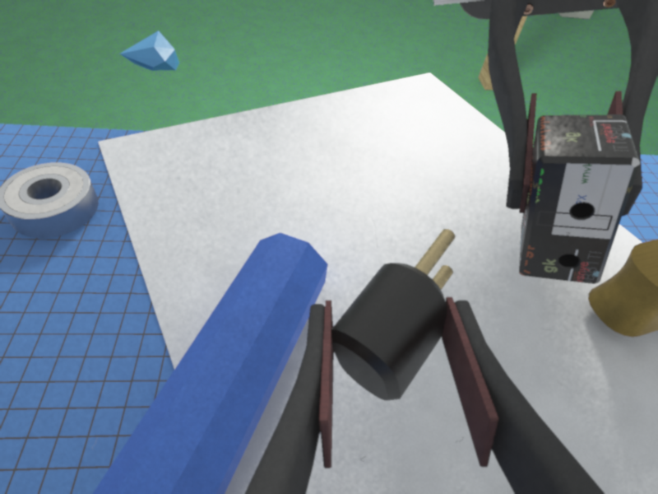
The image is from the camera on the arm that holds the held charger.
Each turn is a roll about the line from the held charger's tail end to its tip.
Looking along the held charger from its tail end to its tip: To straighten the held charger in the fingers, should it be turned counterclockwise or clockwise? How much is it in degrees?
clockwise, 10 degrees
